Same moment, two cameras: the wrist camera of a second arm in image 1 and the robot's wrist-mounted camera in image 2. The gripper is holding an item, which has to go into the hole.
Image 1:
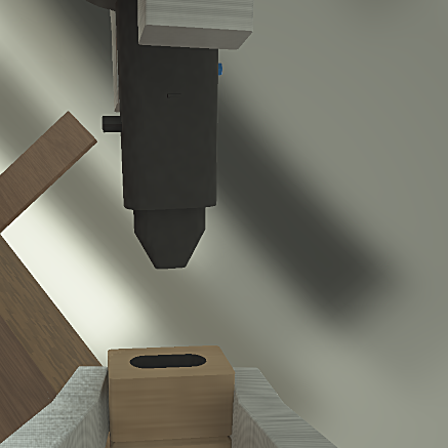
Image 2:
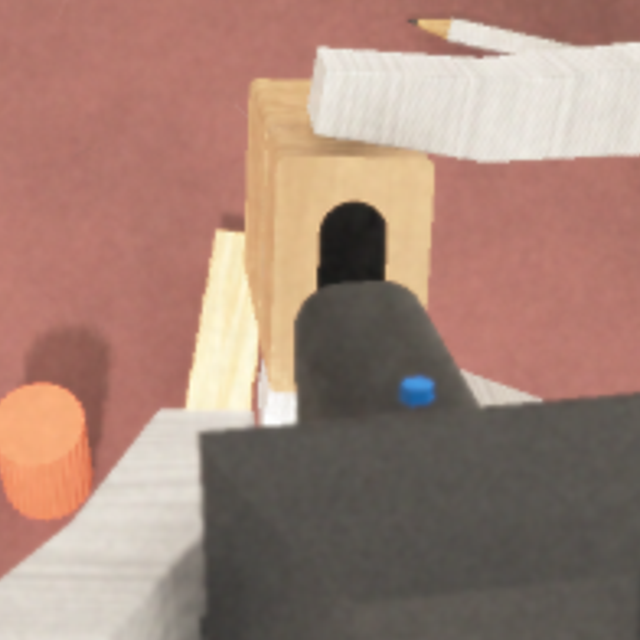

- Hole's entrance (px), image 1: (168, 360)
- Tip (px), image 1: (170, 267)
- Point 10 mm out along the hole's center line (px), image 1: (168, 317)
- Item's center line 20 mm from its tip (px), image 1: (169, 172)
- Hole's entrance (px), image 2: (351, 277)
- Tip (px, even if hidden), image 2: (339, 331)
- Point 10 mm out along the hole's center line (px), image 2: (363, 305)
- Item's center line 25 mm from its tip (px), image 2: (383, 438)
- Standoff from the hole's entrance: 20 mm
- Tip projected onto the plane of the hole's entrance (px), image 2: (317, 270)
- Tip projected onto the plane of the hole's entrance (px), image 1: (169, 354)

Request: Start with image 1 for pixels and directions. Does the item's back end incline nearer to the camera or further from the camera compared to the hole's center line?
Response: Nearer

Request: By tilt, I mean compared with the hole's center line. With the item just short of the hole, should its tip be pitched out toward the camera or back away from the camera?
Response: Out toward the camera

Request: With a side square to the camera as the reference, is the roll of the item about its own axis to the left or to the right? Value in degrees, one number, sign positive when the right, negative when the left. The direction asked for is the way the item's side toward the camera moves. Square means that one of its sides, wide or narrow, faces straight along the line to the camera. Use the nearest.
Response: 11

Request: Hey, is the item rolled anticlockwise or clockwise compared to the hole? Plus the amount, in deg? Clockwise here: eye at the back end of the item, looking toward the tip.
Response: 4° anticlockwise

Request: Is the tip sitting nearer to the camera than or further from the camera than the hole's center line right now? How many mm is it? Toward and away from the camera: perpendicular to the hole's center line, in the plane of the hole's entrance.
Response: 4 mm further

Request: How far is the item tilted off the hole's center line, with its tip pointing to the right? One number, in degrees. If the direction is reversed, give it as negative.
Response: 1

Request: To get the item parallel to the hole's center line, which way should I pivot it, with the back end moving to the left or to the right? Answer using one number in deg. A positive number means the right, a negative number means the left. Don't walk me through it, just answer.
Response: 1
